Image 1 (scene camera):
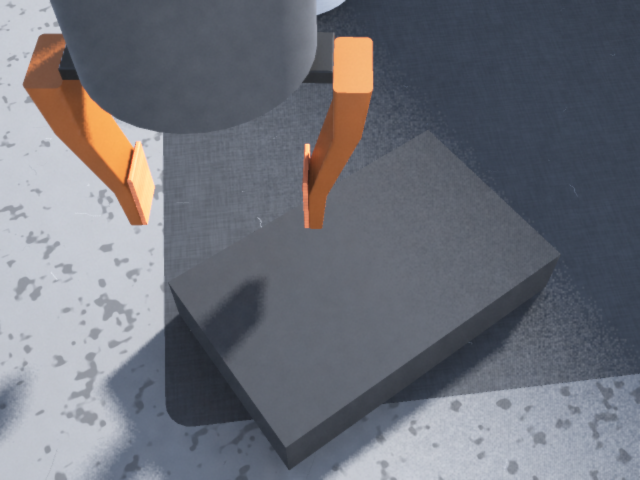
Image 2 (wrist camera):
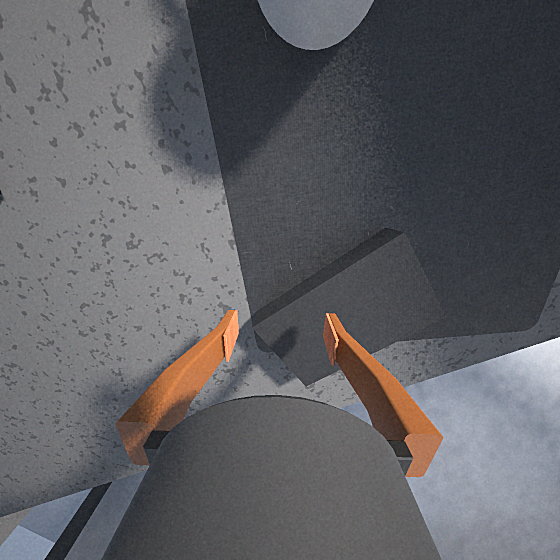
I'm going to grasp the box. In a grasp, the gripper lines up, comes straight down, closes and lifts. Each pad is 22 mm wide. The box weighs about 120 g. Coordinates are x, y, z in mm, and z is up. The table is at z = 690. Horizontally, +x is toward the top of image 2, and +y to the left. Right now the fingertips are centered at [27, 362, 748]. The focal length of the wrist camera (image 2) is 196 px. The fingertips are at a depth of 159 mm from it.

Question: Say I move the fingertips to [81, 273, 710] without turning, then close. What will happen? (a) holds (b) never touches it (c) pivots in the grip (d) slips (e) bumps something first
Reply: d
